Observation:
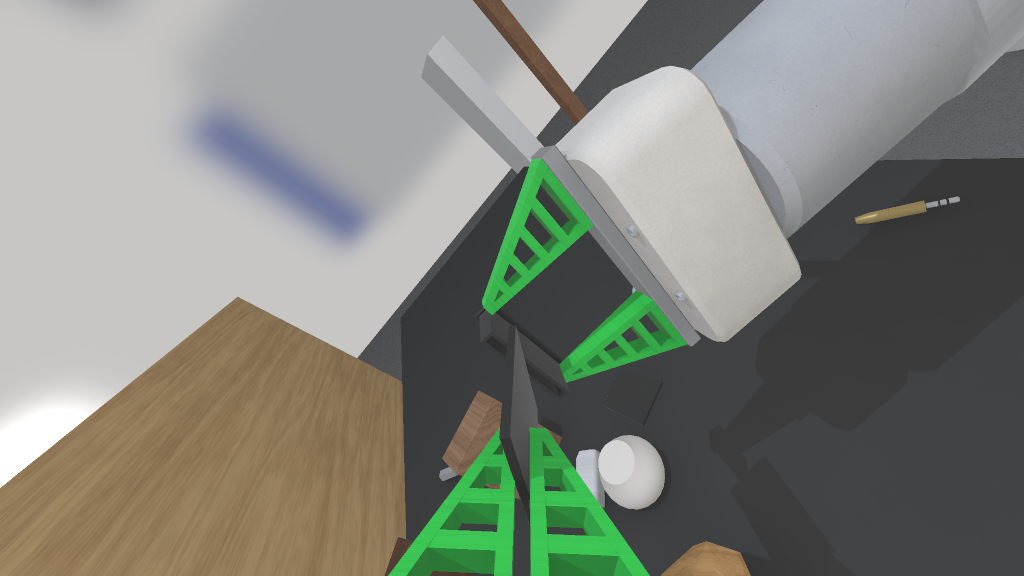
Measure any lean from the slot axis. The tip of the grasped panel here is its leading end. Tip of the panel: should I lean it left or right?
Left.
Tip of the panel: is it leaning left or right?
Right.
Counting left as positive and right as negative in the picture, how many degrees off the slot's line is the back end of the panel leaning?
9°
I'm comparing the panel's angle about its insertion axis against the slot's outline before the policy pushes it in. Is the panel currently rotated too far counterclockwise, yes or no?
No.
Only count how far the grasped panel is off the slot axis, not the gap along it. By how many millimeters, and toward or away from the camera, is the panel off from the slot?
2.6 mm toward the camera.
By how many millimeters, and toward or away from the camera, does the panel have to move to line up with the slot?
2.6 mm away from the camera.
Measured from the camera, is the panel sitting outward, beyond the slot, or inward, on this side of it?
Inward
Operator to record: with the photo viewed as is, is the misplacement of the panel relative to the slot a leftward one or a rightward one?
Leftward
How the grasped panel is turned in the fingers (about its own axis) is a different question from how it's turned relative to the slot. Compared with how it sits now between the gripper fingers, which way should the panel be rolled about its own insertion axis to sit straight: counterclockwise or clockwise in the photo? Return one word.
clockwise
